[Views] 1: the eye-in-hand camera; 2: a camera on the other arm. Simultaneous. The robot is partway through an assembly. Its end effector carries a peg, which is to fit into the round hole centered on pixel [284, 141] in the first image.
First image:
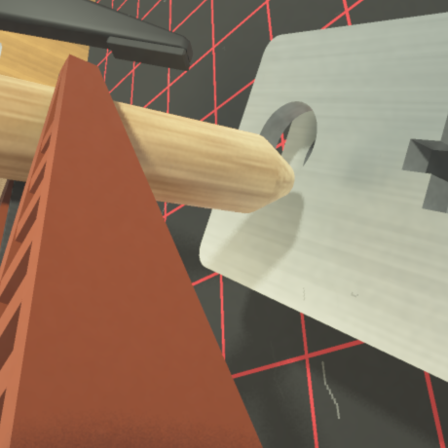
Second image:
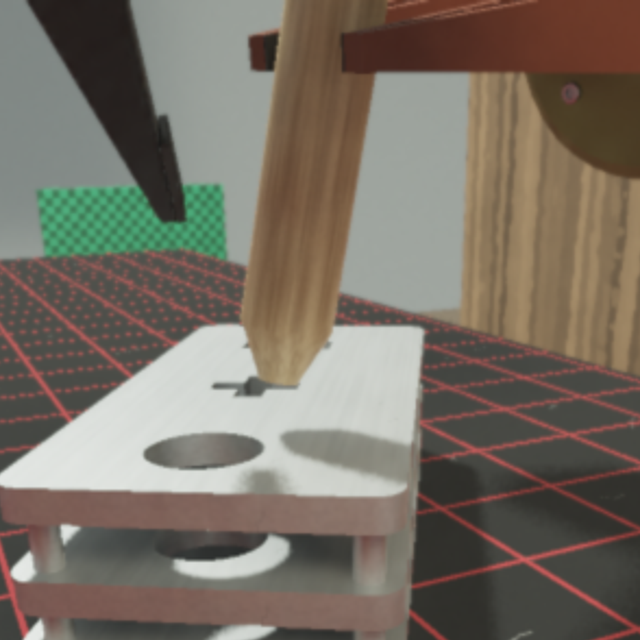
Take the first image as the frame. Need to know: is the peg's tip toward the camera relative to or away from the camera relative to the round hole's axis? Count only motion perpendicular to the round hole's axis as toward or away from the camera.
Toward
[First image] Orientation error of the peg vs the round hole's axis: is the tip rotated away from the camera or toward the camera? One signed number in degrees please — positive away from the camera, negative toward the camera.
8
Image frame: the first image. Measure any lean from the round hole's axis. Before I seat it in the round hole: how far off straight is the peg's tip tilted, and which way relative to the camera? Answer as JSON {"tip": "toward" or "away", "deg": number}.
{"tip": "away", "deg": 8}
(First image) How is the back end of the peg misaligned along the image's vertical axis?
Tilted down
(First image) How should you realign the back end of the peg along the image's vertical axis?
Tilt it up
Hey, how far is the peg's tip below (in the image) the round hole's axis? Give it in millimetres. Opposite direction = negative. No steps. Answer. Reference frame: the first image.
7.7
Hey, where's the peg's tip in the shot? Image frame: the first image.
(281, 179)
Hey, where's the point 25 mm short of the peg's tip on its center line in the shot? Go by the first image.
(182, 160)
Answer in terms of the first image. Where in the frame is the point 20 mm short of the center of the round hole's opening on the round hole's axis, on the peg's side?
(215, 109)
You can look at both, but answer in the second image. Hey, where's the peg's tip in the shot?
(278, 380)
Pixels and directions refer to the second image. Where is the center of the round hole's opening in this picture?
(204, 449)
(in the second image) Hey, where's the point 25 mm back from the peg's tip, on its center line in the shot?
(301, 229)
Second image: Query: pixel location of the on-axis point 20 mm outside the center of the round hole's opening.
(195, 325)
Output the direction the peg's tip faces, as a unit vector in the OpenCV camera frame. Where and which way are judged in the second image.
[-0.17, 0.94, 0.29]
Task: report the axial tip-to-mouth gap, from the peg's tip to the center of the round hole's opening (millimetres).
8.3 mm
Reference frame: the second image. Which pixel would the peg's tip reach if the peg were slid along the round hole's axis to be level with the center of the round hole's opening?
(280, 427)
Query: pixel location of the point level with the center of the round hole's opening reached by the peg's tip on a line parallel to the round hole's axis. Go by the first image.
(311, 192)
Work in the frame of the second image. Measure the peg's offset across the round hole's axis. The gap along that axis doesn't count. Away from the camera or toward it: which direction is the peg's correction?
Toward the camera.
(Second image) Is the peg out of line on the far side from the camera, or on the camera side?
On the far side from the camera, 10.7 mm.
